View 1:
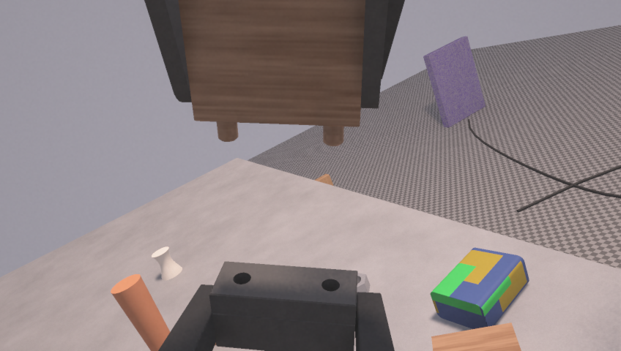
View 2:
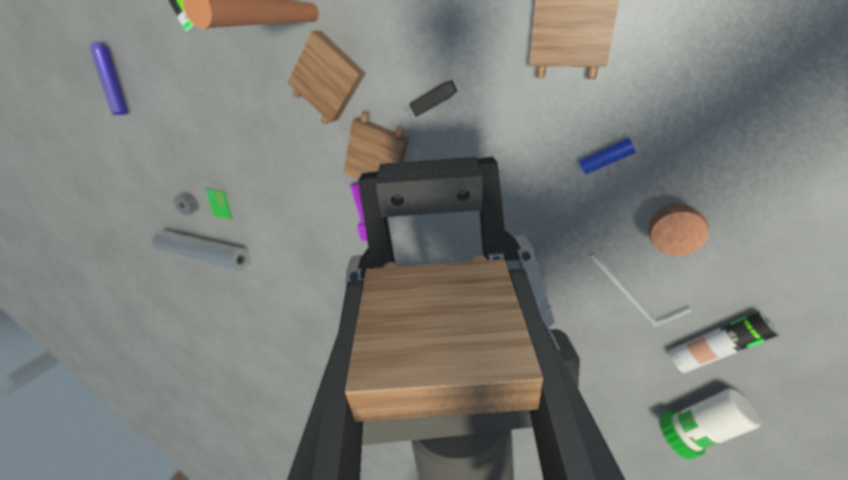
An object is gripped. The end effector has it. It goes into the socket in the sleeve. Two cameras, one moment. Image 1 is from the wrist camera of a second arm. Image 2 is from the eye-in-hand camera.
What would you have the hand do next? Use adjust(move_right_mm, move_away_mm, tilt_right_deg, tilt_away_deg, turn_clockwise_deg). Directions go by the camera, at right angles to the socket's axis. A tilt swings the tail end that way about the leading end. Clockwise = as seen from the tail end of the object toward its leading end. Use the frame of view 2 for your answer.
adjust(0.0, 0.0, 0, 0, 0)
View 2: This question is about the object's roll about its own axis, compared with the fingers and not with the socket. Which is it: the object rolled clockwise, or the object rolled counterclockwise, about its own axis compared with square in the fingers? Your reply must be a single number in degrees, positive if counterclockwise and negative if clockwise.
0
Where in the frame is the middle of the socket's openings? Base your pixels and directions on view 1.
(285, 281)
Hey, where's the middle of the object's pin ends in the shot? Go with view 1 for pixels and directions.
(280, 141)
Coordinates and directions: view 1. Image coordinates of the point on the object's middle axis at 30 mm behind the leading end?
(275, 29)
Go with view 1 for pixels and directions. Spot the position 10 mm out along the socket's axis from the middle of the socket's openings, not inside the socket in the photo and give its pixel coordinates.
(284, 257)
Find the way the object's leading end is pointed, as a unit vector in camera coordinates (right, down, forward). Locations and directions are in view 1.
[0.01, 0.89, 0.46]
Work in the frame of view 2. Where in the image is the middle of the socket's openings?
(430, 197)
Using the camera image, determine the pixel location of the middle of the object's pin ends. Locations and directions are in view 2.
(435, 264)
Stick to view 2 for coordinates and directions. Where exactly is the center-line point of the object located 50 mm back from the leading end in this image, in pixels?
(444, 392)
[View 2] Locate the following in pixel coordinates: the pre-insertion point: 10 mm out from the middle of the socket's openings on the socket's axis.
(431, 208)
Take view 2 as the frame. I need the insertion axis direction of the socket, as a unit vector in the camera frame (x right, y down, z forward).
[-0.03, -0.56, 0.83]
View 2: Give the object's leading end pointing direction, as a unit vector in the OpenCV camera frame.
[-0.03, -0.56, 0.83]
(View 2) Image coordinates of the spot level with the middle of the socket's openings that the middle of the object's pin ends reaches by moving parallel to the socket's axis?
(430, 197)
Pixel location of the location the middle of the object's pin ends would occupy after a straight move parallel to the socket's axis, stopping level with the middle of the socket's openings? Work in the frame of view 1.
(285, 281)
